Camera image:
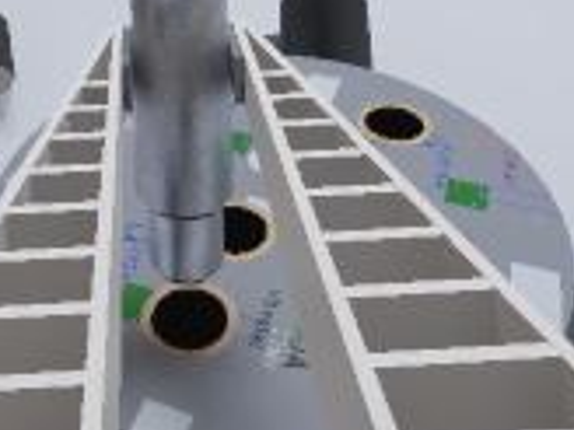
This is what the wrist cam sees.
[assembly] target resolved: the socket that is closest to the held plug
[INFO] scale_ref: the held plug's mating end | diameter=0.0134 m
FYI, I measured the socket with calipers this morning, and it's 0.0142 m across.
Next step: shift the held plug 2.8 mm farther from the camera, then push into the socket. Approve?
No. Swing the held plug's top 6 degrees closer to the camera, pivoting on its tip. Then make that move, and guide it straight in.
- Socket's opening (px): (189, 318)
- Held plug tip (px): (187, 267)
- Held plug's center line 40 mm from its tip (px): (179, 39)
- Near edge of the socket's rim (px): (191, 350)
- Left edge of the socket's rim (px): (150, 319)
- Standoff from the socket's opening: 11.6 mm
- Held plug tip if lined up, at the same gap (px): (185, 256)
